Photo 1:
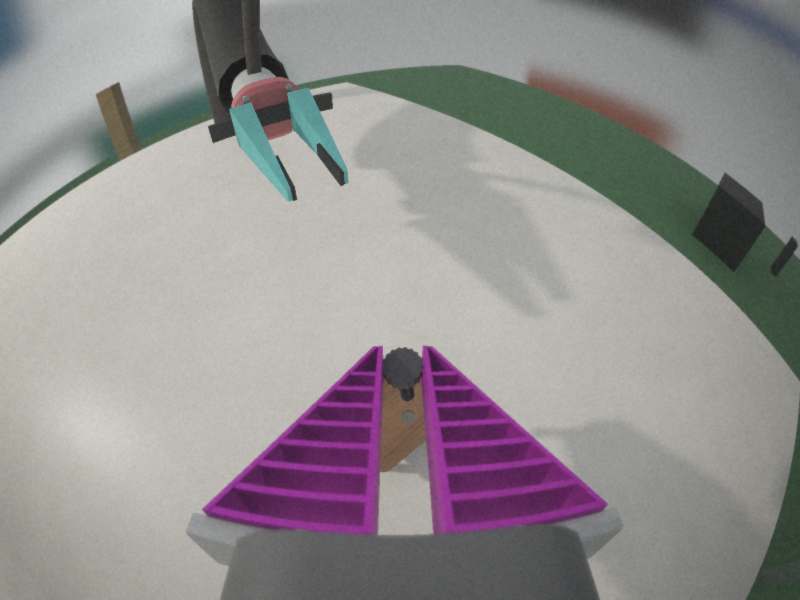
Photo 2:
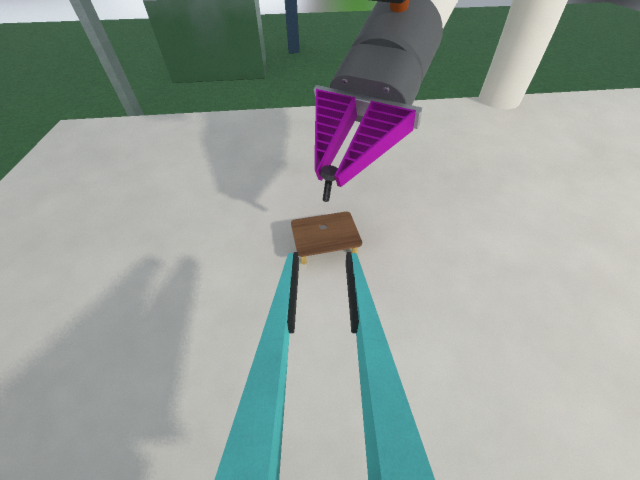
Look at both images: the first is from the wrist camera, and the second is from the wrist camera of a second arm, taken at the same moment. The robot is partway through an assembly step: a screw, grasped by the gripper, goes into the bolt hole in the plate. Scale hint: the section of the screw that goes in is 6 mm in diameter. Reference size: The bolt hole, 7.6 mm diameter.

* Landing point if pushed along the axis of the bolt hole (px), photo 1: [405, 419]
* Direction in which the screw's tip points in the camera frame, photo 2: [-0.11, 0.67, 0.74]
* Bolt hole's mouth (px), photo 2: [323, 226]
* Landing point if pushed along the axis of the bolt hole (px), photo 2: [325, 225]
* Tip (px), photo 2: [325, 200]
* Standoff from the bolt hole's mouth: 31.0 mm
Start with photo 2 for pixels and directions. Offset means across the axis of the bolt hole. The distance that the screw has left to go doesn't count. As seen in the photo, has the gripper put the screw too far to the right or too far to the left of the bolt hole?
It has put it too far to the right.
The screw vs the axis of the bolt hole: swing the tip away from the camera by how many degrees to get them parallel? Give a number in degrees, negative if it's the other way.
1
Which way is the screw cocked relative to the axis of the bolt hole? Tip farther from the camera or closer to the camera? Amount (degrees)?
Closer, 1 degree
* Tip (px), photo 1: [407, 395]
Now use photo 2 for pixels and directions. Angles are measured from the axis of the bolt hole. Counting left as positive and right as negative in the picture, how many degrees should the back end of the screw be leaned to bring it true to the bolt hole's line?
6°
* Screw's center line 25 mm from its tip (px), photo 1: [403, 370]
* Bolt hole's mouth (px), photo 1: [408, 416]
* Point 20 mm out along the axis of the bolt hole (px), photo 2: [323, 210]
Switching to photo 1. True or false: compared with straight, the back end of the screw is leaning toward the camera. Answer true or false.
true
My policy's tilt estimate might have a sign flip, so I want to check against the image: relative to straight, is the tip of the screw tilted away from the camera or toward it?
The tip is tilted away from the camera.
